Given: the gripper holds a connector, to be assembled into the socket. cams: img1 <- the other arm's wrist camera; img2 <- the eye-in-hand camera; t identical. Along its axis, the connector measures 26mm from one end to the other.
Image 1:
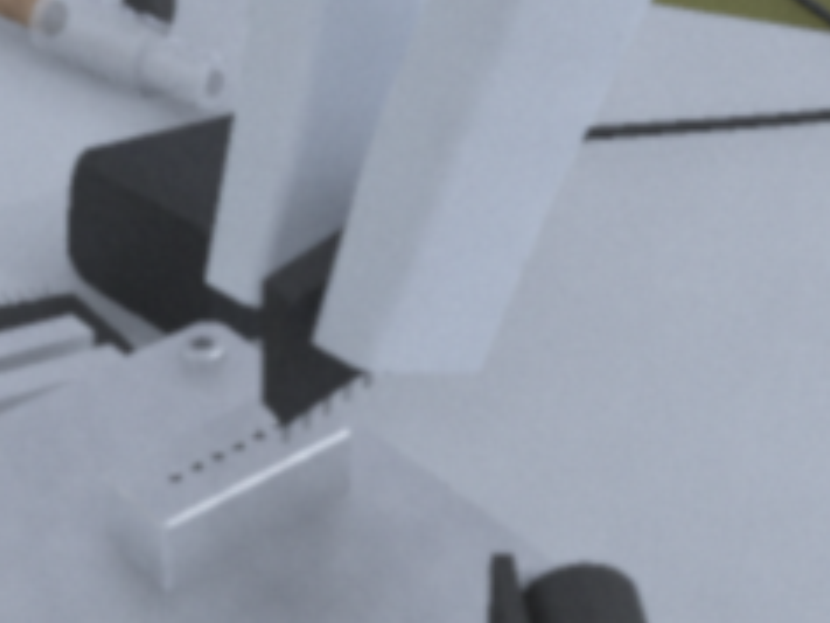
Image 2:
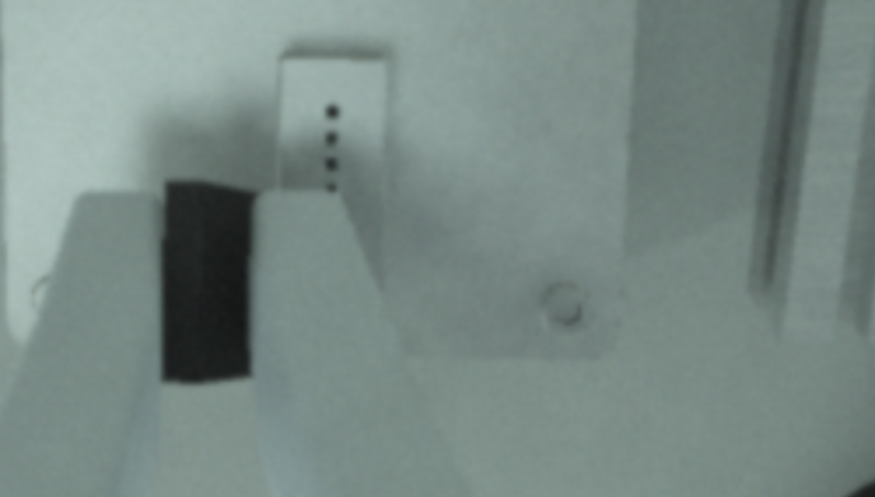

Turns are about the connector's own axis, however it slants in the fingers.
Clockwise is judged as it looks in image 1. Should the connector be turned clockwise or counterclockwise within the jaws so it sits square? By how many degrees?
3° counterclockwise

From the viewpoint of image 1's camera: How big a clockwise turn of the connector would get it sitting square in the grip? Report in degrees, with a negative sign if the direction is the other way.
-3

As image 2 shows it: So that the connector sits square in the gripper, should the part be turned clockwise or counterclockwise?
counterclockwise
